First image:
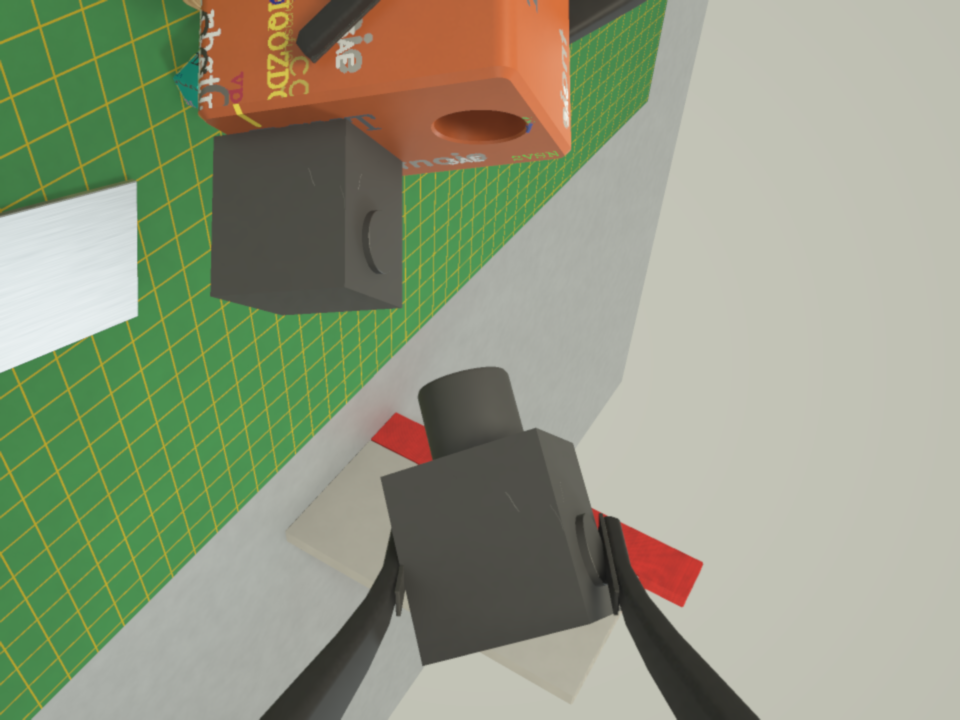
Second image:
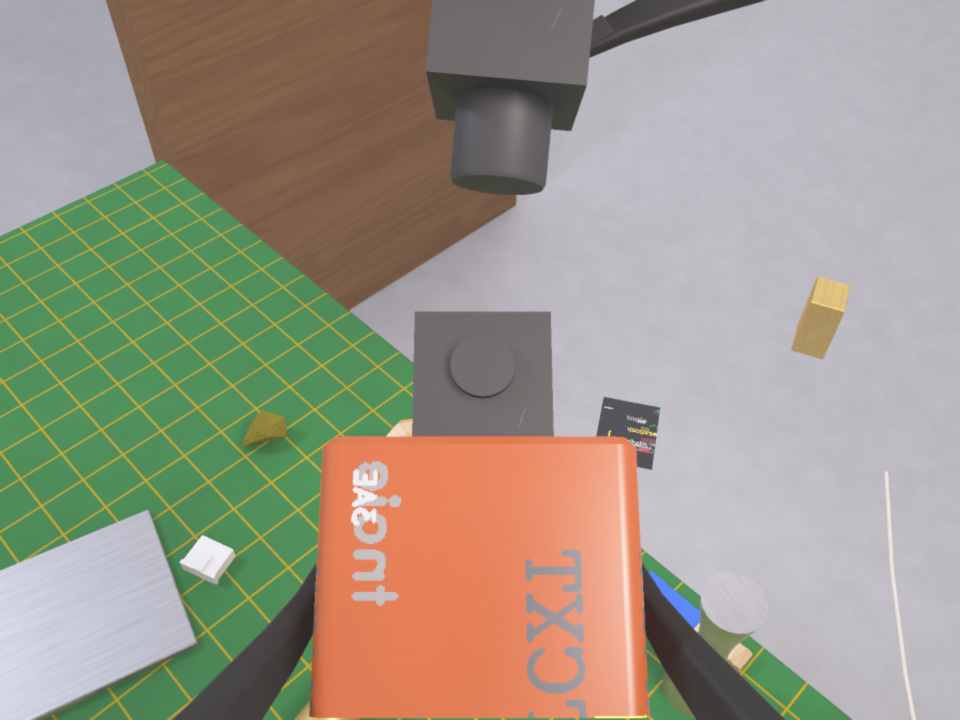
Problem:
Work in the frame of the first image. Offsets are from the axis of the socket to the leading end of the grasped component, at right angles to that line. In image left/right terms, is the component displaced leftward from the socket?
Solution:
Yes
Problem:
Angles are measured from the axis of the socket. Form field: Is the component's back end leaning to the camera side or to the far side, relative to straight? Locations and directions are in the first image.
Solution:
The back end leans 11° to the camera side.
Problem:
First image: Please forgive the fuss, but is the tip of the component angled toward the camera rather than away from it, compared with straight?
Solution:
No
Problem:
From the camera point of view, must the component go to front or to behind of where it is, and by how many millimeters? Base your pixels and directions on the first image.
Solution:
To behind, 1.6 mm
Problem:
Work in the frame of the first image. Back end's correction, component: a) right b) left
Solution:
b
